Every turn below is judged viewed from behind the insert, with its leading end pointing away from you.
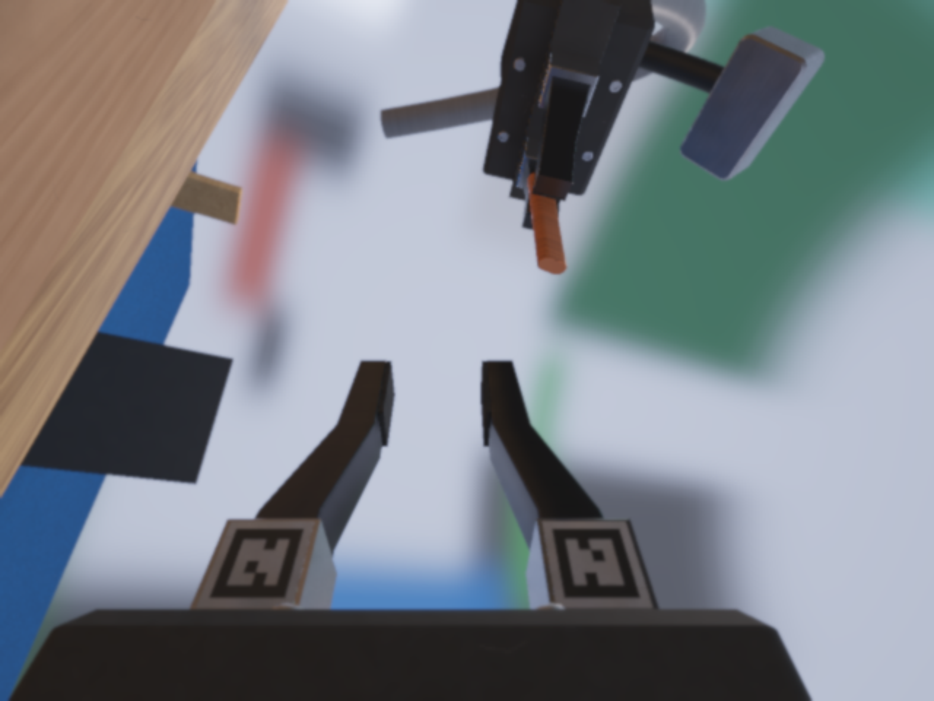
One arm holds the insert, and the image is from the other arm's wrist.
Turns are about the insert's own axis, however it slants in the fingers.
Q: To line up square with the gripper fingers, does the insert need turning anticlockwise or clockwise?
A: clockwise
